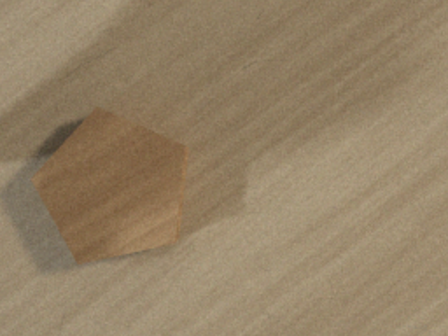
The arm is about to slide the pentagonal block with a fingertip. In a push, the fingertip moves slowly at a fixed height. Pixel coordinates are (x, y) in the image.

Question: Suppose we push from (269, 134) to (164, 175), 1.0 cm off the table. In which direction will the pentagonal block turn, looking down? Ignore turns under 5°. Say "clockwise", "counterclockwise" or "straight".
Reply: straight
